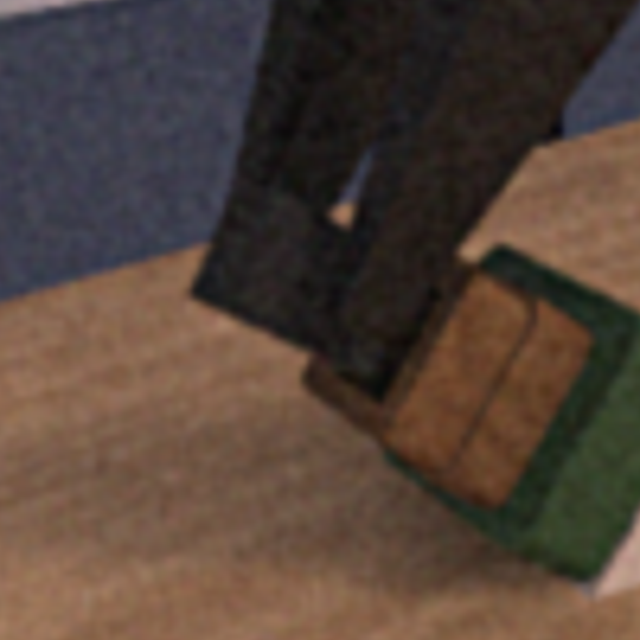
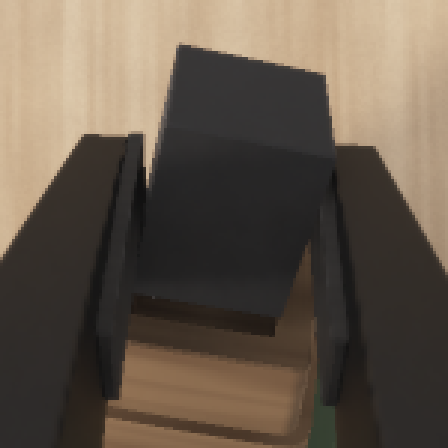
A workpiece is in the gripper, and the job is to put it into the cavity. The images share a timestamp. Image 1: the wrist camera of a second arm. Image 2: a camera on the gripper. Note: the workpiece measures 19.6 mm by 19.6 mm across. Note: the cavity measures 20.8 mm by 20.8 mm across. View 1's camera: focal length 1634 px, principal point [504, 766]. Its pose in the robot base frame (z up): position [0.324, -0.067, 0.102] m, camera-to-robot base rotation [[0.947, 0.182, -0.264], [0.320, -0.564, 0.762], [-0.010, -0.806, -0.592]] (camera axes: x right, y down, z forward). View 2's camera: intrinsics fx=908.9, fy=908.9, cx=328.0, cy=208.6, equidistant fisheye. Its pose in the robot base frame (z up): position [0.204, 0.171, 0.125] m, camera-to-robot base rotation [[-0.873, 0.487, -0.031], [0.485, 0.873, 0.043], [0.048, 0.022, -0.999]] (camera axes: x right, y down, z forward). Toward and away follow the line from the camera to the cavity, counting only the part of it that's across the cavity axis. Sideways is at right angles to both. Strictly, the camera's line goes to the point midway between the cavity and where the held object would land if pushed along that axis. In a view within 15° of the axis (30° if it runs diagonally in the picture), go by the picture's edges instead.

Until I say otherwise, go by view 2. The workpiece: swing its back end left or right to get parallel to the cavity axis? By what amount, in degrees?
7° left
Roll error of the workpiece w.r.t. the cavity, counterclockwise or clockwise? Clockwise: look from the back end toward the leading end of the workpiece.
Counterclockwise
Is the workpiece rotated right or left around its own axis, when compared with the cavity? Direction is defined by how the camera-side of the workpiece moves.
Right
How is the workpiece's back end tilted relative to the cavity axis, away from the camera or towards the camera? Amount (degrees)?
1° away
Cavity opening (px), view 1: [380, 330]
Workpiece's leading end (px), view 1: [367, 315]
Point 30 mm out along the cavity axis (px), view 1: [239, 251]
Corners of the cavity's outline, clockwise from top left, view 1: [380, 257], [443, 293], [381, 407], [322, 366]
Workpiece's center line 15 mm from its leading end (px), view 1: [292, 276]
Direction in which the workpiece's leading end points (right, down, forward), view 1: [0.75, 0.25, 0.61]
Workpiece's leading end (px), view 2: [208, 257]
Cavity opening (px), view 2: [208, 272]
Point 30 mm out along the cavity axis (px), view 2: [228, 89]
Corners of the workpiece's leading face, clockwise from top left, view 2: [144, 201], [276, 225], [280, 319], [130, 294]
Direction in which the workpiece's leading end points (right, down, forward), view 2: [-0.28, 0.77, 0.57]
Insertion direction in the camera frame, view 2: [-0.16, 0.77, 0.61]
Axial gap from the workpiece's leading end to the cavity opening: 3.8 mm
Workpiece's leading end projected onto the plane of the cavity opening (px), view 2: [206, 277]
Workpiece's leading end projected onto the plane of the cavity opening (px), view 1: [384, 324]
